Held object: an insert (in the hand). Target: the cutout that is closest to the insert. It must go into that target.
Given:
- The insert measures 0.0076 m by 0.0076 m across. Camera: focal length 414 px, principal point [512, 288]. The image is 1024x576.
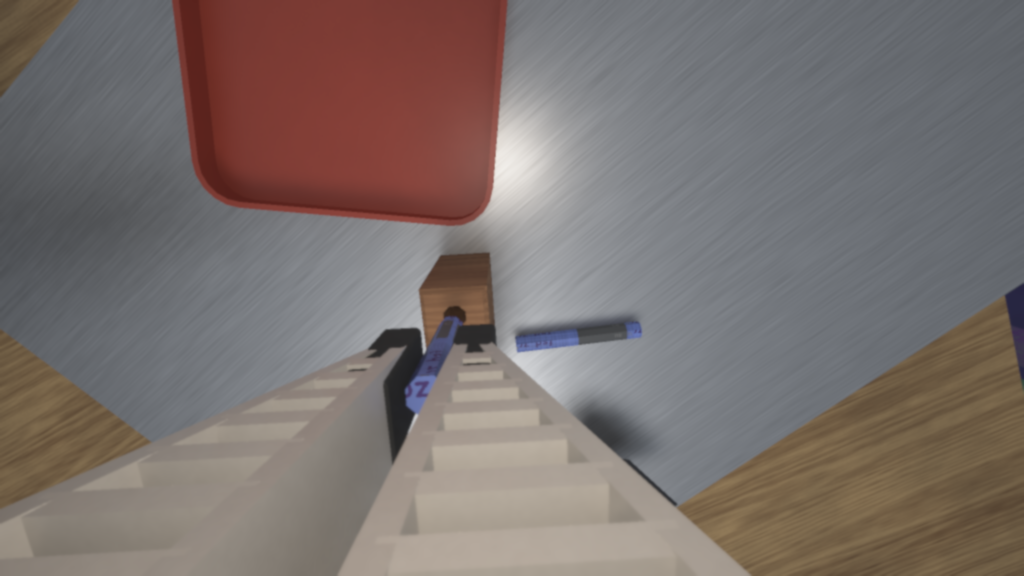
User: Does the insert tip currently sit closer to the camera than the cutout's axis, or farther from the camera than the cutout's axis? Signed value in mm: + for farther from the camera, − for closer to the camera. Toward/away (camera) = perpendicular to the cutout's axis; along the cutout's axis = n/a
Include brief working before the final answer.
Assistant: Tip at [451, 327], cutout at [454, 317]
Gap along the axis ≈ 7.7 mm
Pushed straight in, it lands at [453, 319]
Its miss has a component of 2.6 px farther from the camera
Scale that way ≈ 2.65 px/mm
Offset = 2.6 / 2.65 = 1.0 mm
=> 1.0
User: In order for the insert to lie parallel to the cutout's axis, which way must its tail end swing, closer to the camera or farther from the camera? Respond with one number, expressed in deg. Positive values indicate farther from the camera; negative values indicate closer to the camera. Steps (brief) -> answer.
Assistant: If it were straight, the insert would be seen about 23° from end-on
It's seen about 12° from end-on
Its tail end leans 23 - 12 = 11° closer to the camera, so its tip points farther from the camera
=> 11
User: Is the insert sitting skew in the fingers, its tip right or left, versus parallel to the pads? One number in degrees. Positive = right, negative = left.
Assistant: -3
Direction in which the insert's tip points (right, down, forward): [-0.07, -0.11, 0.99]
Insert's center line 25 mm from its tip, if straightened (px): [441, 362]
